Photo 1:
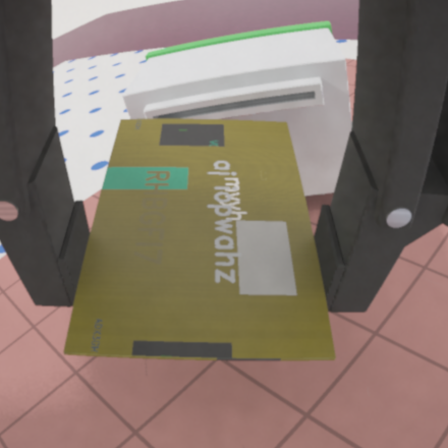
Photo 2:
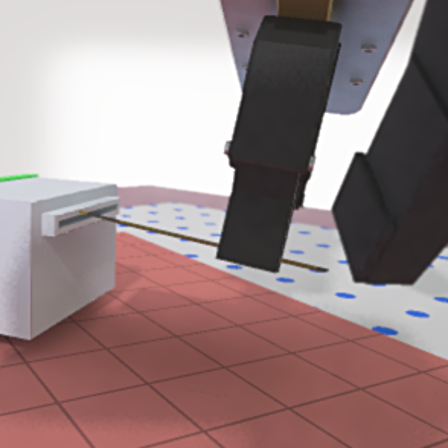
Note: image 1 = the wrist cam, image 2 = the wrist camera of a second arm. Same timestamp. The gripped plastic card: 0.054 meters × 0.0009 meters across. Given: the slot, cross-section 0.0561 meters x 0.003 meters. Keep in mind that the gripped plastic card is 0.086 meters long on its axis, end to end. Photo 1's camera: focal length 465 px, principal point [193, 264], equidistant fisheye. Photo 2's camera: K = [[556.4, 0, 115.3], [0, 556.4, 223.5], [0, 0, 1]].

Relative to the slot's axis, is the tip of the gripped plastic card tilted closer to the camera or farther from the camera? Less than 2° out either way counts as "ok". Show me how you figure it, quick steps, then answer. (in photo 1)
Tip at [203, 119]
50 mm back along its center line: [202, 227]
If it were straight, that would be at [180, 207]
The difference has a component of 16.7 px farther from the camera
At about 3.35 px/mm, that's 16.7 / 3.35 = 5.0 mm
Its rear end leans asin(5.0 / 50) = 6° that way, so its tip points closer to the camera
=> Closer

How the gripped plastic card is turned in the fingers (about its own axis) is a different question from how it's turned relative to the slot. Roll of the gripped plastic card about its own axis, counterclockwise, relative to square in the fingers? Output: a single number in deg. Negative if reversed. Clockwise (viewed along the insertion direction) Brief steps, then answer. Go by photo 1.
Across its tip, its midline runs from [125, 119] to [282, 122]
Square in the fingers, that would run from [125, 119] to [282, 122]
So it's rolled about 0°
=> 0

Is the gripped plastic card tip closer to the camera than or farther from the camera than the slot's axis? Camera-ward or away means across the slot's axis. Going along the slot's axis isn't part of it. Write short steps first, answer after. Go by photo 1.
Photo 1: tip at [203, 119], slot at [232, 106]
Photo 2: tip at [102, 218], slot at [91, 214]
Let g be the gap along the axis, d the offset away from photo 1's camera, and s the offset to the right in photo 1
s ≈ -8.2 mm
In photo 1 it looks 5.7 mm out along the axis: 0.39 g + 0.92 d + 0.06 s = 5.7
In photo 2 it looks 4.5 mm out along the axis: 0.9 g - 0.1 d + 0.42 s = 4.5
Solving: g = 9.1 mm, d = 2.9 mm
=> Farther

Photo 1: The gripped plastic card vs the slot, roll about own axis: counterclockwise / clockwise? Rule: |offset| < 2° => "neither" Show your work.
Across its tip, its midline runs from [125, 119] to [282, 122]
Matched to the slot, that would run from [129, 136] to [282, 105]
So it's rolled about 14° clockwise
=> Clockwise

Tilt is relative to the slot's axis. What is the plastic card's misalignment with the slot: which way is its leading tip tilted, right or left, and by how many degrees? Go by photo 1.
Left, 7 degrees

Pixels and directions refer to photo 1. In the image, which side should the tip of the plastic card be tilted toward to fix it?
Right
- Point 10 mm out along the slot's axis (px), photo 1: [230, 118]
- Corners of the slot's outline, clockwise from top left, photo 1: [152, 116], [314, 90], [315, 99], [154, 123]
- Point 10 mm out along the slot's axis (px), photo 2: [112, 216]
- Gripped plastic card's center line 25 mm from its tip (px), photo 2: [161, 232]
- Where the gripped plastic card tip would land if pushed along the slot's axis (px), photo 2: [82, 216]
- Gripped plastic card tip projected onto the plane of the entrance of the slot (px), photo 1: [206, 109]

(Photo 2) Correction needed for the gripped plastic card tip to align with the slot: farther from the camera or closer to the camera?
Farther

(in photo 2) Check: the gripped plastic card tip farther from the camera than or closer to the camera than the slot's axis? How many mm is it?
8.7 mm closer
